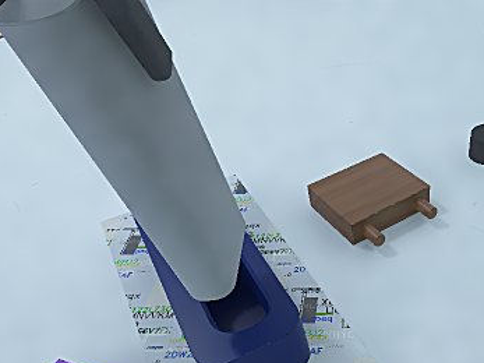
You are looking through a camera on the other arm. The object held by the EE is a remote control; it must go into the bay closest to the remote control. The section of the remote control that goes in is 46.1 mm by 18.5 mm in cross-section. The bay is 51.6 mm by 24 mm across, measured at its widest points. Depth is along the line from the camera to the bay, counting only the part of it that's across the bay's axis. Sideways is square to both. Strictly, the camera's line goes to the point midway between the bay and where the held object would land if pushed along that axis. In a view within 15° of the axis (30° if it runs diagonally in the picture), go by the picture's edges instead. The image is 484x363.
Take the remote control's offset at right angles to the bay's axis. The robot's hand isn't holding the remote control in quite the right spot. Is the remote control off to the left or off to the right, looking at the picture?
It's off to the right.
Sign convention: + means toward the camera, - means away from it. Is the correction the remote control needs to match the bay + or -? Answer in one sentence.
The correction is -.
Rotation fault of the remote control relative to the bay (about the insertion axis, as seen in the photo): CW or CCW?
CW
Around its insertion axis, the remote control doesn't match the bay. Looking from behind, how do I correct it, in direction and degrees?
Counter-clockwise by 30.0°
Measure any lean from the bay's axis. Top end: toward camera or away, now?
toward
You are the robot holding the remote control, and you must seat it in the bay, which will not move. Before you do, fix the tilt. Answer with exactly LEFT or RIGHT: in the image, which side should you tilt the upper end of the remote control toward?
RIGHT
